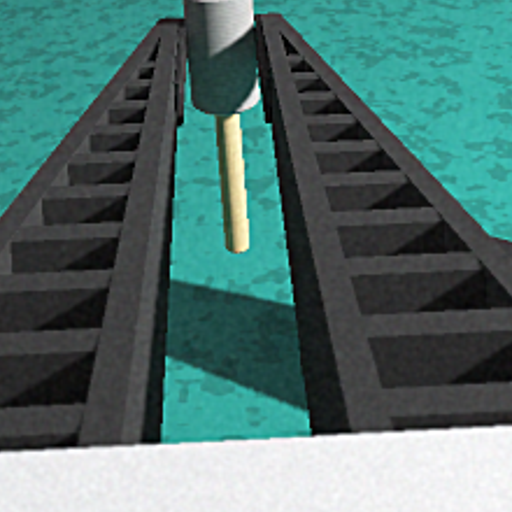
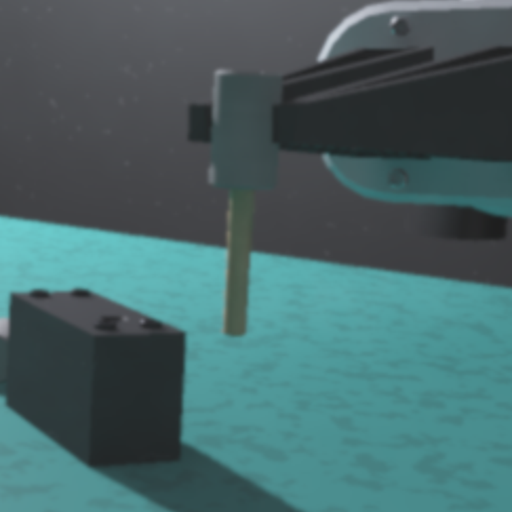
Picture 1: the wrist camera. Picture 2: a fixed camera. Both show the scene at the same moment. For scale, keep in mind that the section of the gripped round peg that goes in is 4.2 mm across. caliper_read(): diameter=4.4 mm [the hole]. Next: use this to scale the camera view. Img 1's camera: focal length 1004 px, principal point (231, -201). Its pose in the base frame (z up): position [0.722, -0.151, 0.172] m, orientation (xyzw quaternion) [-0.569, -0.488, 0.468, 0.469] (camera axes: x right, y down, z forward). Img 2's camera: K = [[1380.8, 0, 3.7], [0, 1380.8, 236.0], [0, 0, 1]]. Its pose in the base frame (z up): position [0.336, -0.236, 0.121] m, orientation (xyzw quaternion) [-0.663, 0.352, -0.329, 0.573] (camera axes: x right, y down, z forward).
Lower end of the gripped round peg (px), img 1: (237, 247)
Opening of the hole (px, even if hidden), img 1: (390, 245)
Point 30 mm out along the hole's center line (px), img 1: (380, 77)
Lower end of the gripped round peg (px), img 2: (234, 335)
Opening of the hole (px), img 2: (114, 318)
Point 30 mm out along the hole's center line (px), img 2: (121, 159)
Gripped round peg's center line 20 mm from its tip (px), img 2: (240, 222)
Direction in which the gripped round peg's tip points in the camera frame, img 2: [-0.03, 0.99, 0.13]
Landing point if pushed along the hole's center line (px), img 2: (234, 339)
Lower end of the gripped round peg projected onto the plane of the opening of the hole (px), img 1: (237, 251)

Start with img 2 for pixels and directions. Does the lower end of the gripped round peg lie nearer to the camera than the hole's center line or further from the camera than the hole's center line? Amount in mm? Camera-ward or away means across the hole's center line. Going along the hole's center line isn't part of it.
14 mm nearer

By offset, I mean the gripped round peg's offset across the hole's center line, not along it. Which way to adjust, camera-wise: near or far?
Far.

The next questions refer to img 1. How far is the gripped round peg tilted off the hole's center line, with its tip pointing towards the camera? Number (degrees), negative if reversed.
0.0
